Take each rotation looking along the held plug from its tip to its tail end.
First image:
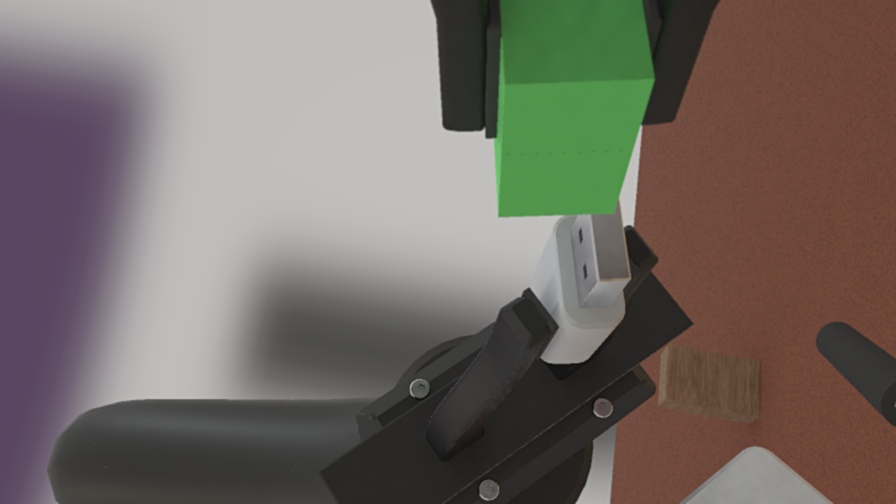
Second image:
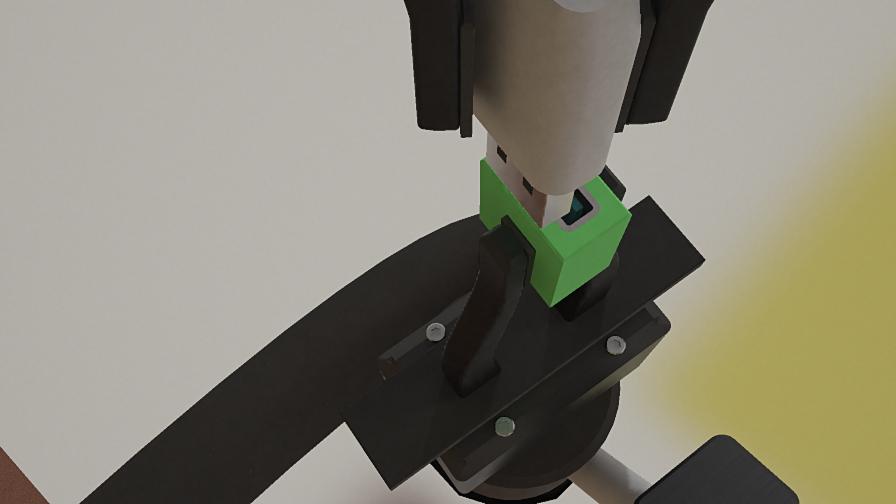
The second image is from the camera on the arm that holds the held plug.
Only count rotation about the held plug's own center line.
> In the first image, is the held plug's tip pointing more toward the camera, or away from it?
toward
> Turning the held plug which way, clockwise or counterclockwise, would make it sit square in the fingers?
counterclockwise
